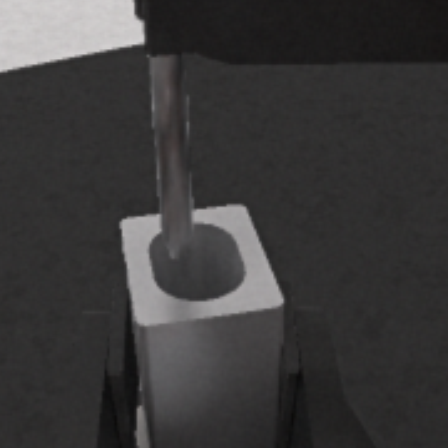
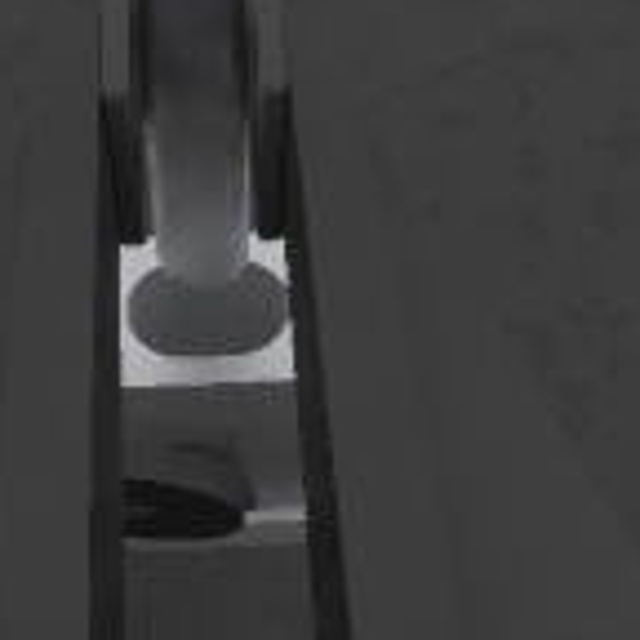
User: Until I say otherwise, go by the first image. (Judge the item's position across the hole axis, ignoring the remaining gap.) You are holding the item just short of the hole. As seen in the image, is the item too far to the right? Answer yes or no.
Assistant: No
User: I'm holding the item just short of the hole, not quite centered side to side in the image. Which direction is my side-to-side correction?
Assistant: Rightward.
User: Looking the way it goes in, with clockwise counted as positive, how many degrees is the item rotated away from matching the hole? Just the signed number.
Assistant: +7
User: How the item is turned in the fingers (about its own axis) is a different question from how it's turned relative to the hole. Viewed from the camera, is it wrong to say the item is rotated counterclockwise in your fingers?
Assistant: Yes
